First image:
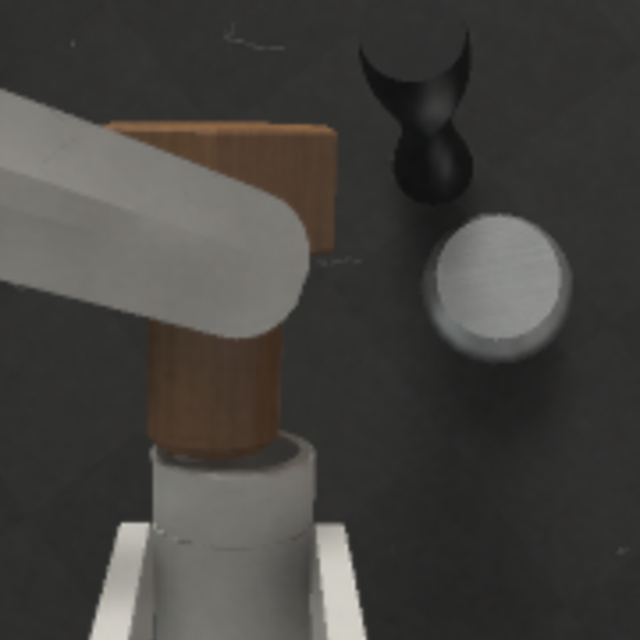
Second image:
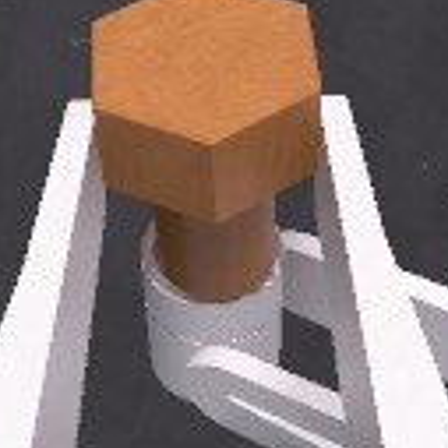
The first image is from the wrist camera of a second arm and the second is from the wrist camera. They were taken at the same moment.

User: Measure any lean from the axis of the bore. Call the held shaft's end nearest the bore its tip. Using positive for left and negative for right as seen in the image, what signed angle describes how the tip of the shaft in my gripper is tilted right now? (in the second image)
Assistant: -2°
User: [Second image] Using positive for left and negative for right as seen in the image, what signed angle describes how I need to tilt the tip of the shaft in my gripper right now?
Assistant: 2°
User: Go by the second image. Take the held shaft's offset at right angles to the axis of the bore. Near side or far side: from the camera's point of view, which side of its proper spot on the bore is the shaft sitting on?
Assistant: Near side
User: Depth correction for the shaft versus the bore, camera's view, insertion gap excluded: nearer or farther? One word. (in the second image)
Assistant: farther
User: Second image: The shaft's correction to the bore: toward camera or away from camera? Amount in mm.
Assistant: Away from camera, 3.6 mm.
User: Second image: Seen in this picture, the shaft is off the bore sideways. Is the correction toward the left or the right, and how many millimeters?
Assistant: Toward the left, 1.0 mm
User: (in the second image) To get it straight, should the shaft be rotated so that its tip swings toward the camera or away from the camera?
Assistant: Away from the camera
